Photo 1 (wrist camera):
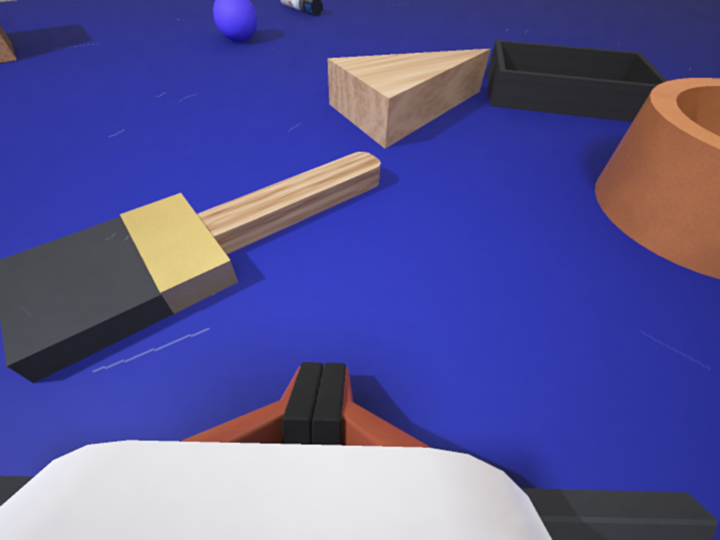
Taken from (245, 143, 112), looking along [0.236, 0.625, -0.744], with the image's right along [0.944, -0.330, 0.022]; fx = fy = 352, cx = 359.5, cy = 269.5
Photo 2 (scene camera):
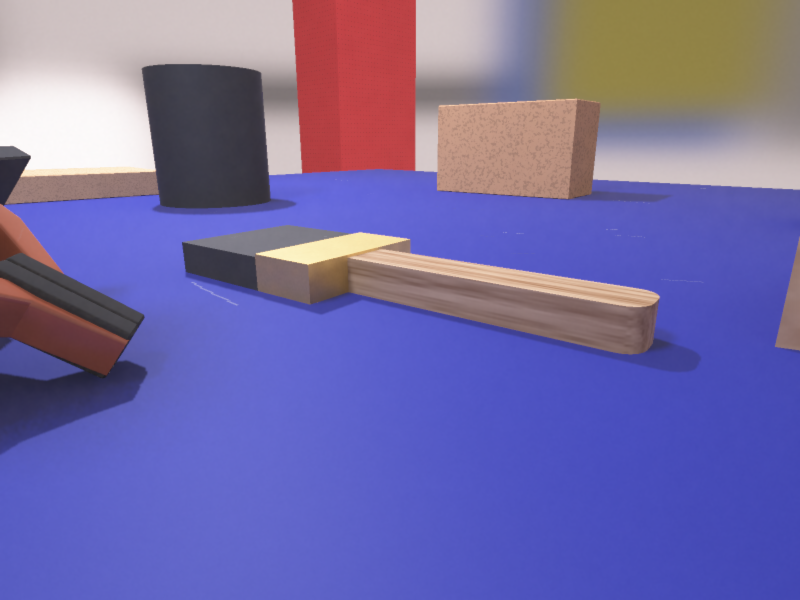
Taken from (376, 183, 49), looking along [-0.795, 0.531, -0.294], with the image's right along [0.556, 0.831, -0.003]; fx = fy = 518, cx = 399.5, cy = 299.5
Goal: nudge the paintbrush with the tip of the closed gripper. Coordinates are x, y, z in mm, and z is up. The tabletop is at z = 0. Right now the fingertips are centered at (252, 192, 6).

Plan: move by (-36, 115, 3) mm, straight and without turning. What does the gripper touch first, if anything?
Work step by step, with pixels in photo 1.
Path of the gripper's tip: (323, 379) to (188, 186)
Height above the table: 6 mm to 9 mm
After 52 mm, a finger hits the paintbrush at (230, 264).
Answer: The paintbrush

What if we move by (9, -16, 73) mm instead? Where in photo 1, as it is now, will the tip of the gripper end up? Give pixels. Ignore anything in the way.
(389, 234)
